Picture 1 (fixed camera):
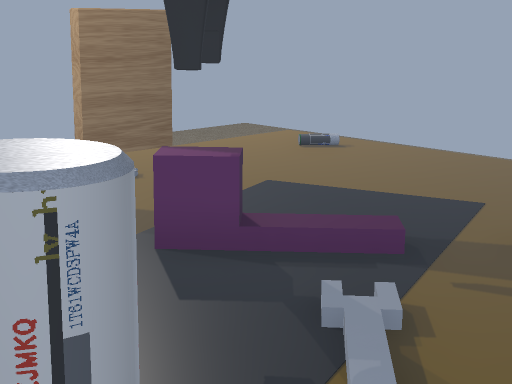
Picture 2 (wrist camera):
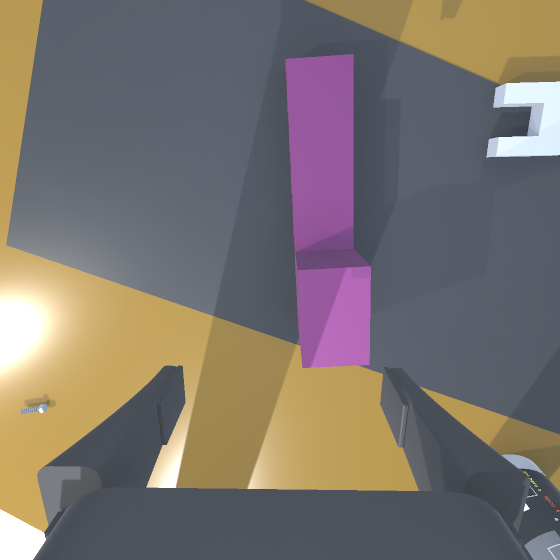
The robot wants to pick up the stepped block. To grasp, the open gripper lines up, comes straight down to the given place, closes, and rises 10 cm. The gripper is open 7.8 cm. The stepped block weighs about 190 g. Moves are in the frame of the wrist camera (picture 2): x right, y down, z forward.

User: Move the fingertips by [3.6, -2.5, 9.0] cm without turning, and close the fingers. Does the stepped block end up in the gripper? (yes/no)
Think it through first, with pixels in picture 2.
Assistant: Open fingertips: [276, 305] and [395, 306]
Their height above the table: 2.7 cm
Way in: clear.
The fingers overlap it by 3.8 cm from their tips.
Width at the pads: 3.9 cm
Once gripped, the pads press on it about 5° from head-on.
Weight: about 190 g
Center of mass: [325, 253], 3.5 cm horizontally from the middle of where it's gripped
The pads can hold that.
Answer: yes

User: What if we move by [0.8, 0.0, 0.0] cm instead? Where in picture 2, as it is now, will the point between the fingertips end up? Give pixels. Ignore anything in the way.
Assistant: [301, 384]

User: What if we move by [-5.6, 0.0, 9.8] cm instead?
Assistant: [198, 341]

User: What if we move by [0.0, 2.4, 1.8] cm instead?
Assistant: [282, 425]

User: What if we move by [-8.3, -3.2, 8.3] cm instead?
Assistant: [151, 294]

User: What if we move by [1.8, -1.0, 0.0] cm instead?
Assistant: [328, 358]

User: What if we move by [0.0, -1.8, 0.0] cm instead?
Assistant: [282, 339]

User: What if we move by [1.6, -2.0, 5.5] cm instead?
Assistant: [310, 319]

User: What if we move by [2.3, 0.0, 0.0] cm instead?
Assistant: [339, 384]
